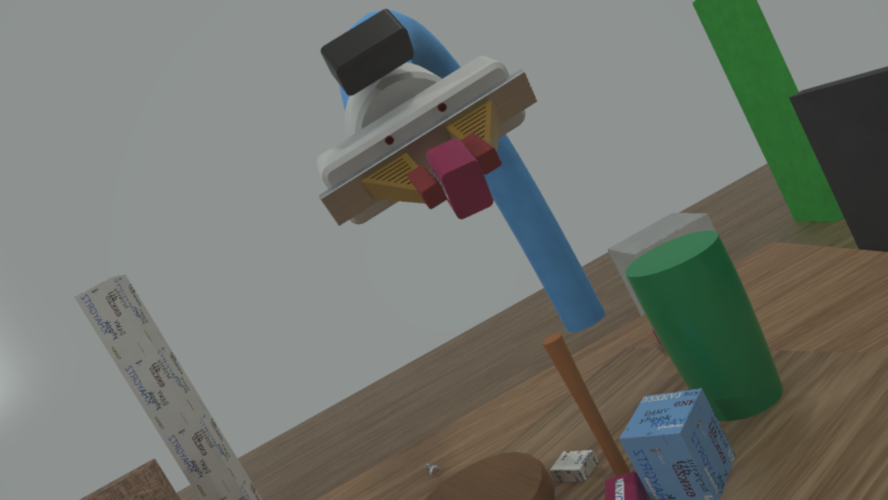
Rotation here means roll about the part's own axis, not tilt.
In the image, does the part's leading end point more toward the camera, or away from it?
Toward
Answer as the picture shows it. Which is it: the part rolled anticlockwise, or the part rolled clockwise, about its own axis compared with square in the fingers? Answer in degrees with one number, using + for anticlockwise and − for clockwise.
-6
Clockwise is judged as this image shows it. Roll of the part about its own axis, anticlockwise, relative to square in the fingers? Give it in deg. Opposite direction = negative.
-6
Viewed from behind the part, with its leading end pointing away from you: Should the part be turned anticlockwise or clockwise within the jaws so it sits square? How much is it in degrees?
Clockwise, 6 degrees
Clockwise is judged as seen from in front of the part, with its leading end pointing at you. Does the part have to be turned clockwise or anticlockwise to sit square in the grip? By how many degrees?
Anticlockwise, 6 degrees
